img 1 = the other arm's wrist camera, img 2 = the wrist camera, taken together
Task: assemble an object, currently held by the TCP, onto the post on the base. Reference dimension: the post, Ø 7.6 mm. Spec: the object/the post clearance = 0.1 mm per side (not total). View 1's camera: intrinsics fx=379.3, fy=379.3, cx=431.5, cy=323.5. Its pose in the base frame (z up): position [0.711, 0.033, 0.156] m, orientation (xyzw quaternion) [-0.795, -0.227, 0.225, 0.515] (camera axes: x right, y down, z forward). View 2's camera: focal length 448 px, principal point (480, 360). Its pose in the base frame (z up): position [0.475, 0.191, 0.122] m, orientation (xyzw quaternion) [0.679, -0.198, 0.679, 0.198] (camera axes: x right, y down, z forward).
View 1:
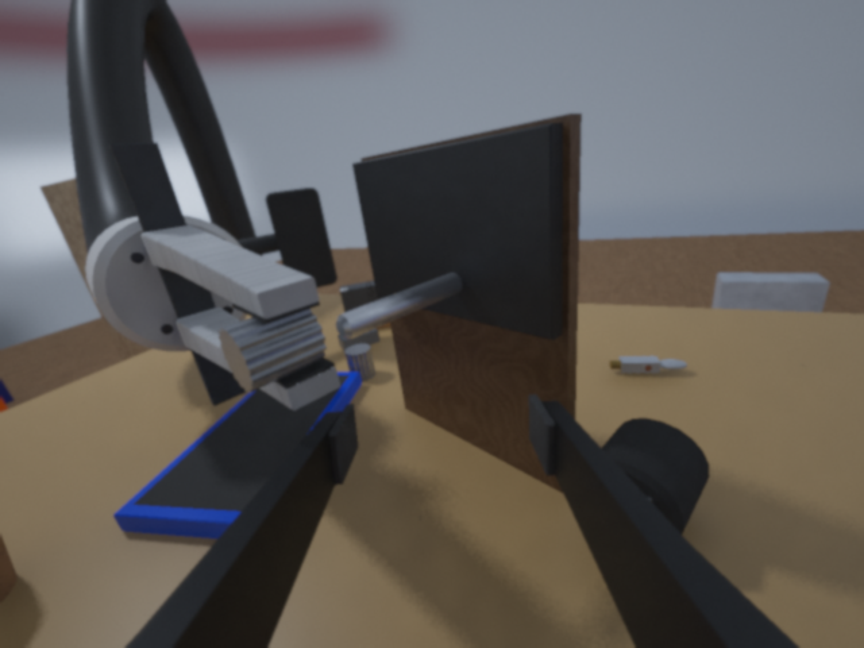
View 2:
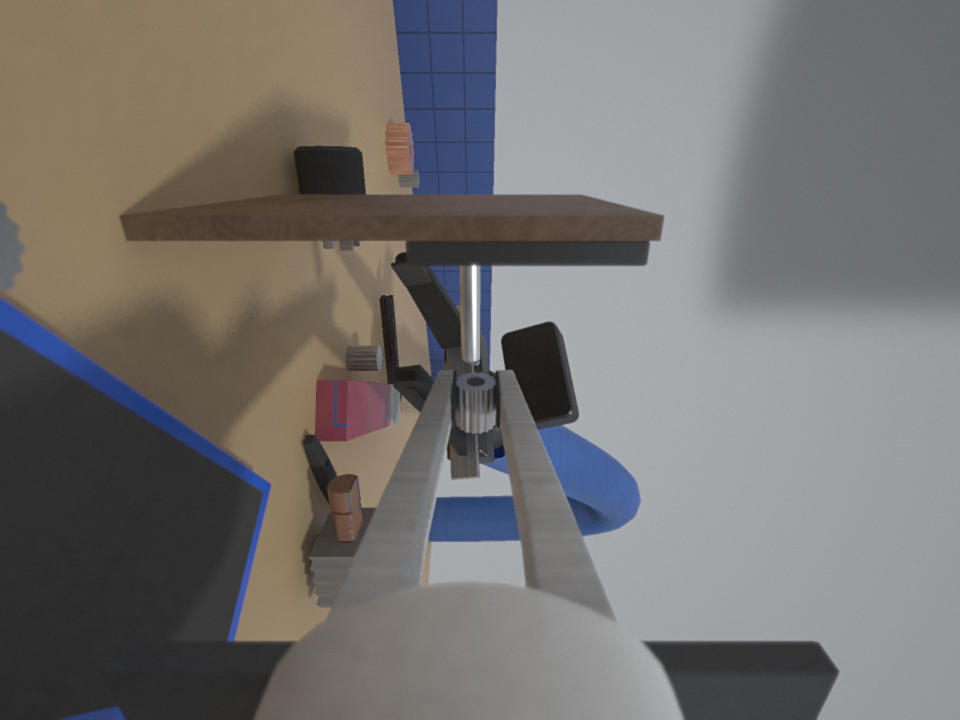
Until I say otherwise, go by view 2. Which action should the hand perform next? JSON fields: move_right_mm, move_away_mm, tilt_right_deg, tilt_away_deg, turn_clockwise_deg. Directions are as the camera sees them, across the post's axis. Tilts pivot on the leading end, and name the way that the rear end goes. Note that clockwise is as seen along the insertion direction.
{"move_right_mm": -2.0, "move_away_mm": 2.3, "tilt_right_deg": 0, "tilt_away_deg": -3, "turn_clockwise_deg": 0}
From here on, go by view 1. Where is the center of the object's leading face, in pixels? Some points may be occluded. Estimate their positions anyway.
(308, 331)
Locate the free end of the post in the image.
(340, 329)
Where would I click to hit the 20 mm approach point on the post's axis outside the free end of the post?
(271, 356)
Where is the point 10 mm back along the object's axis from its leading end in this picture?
(273, 345)
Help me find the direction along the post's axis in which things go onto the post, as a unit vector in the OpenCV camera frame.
[0.71, -0.34, 0.61]
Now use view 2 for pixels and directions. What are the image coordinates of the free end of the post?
(470, 361)
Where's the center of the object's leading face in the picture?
(475, 381)
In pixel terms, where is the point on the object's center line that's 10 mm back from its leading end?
(475, 402)
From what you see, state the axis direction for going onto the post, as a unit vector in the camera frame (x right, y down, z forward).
[0.00, -0.92, -0.39]
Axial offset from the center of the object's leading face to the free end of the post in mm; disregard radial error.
8.1 mm
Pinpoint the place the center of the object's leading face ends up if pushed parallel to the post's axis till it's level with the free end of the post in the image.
(475, 363)
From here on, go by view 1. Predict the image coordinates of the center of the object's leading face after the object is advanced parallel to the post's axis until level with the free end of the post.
(334, 321)
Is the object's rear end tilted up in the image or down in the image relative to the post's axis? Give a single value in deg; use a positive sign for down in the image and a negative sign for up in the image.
+1
